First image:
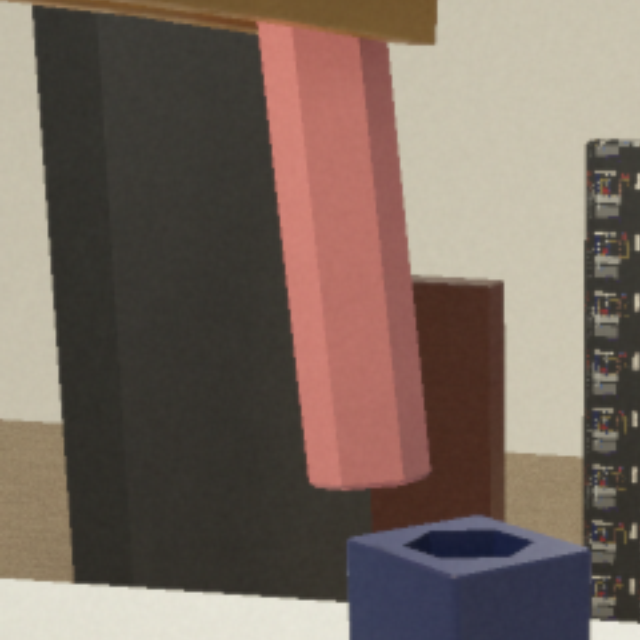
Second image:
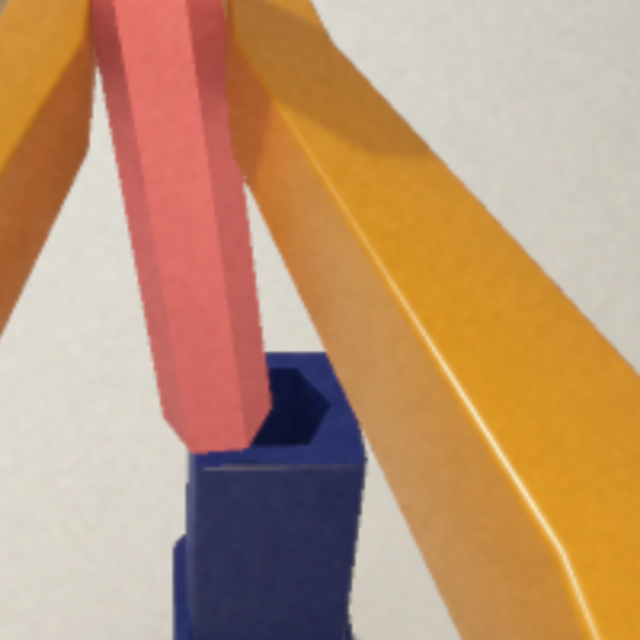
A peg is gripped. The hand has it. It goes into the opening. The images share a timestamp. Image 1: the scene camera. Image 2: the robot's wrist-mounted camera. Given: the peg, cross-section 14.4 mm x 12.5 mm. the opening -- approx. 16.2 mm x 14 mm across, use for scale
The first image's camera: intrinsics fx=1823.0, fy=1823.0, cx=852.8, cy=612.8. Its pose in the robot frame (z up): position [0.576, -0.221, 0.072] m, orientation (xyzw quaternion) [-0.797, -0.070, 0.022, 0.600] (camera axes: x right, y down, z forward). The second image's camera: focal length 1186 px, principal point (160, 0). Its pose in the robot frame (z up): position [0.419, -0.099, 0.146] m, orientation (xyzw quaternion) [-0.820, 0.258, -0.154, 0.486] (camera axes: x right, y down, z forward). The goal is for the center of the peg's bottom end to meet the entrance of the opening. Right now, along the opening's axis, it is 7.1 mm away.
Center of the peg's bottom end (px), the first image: (371, 483)
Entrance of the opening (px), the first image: (469, 543)
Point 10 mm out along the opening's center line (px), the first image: (468, 464)
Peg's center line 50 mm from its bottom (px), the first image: (326, 58)
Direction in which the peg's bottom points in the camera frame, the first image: [0.05, 0.98, 0.20]
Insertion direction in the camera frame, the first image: [-0.05, 0.96, 0.28]
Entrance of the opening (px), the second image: (274, 405)
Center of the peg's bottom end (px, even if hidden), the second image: (217, 415)
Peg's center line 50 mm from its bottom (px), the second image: (170, 105)
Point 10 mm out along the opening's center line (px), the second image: (277, 354)
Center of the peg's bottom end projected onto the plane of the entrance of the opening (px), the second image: (216, 453)
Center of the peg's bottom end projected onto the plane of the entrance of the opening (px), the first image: (372, 539)
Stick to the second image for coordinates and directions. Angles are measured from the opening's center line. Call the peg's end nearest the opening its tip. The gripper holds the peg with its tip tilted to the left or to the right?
The tip is tilted to the right.
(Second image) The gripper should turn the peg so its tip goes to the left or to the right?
So the tip goes to the left.
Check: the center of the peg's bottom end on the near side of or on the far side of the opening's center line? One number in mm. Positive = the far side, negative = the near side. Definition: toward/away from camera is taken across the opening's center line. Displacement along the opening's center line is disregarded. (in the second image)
-9.1
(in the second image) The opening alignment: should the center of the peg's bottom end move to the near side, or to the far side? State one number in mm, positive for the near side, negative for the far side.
-9.1
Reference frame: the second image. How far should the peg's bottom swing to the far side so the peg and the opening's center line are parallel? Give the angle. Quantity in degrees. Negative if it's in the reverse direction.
-1.2
